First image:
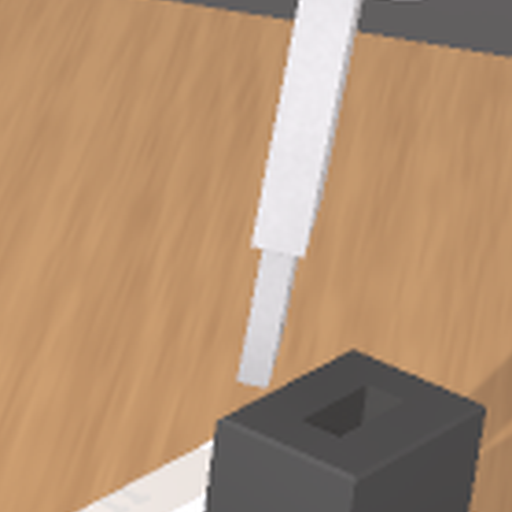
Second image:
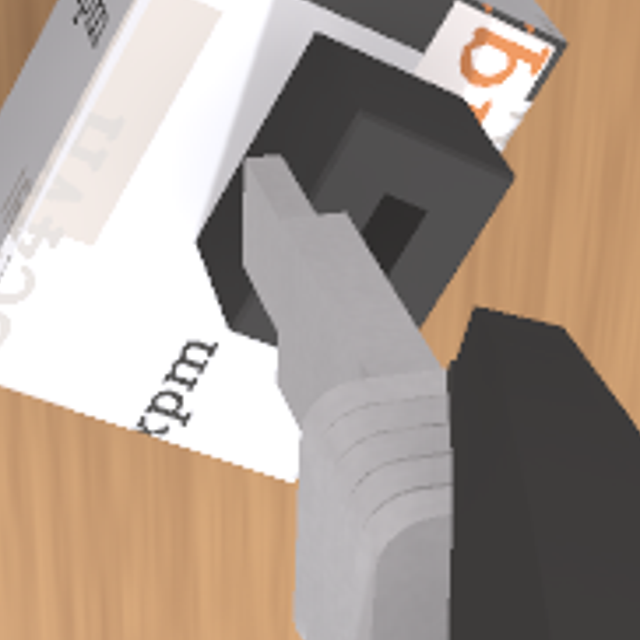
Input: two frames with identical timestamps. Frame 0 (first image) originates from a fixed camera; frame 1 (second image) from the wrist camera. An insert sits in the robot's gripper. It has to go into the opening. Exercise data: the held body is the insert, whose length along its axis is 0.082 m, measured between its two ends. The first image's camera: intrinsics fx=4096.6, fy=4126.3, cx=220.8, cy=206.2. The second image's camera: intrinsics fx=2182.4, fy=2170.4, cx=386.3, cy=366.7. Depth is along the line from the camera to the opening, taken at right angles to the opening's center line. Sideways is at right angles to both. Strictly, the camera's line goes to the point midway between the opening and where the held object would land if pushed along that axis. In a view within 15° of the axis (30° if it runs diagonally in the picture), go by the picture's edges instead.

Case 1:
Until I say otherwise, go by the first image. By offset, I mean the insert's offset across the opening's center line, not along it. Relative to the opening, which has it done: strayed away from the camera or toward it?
away
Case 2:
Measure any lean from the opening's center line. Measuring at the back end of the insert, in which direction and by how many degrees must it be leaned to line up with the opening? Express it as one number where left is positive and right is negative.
+2.8°
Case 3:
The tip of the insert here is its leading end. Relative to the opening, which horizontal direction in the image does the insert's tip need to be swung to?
Right
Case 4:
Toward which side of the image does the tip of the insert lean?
Left
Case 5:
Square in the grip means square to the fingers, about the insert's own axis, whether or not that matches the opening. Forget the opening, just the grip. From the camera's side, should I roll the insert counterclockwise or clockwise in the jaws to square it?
clockwise
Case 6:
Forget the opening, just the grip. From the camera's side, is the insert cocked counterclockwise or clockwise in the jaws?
counterclockwise
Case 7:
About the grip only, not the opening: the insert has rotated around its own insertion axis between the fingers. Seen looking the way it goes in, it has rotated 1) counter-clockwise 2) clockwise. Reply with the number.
1
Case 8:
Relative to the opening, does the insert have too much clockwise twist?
No.
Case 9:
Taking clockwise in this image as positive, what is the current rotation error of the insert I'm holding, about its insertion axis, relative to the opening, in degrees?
-27.8°
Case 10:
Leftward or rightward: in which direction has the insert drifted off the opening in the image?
Leftward
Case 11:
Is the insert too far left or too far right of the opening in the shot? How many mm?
Left, 8.8 mm
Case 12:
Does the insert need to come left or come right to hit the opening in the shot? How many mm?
Right, 8.8 mm
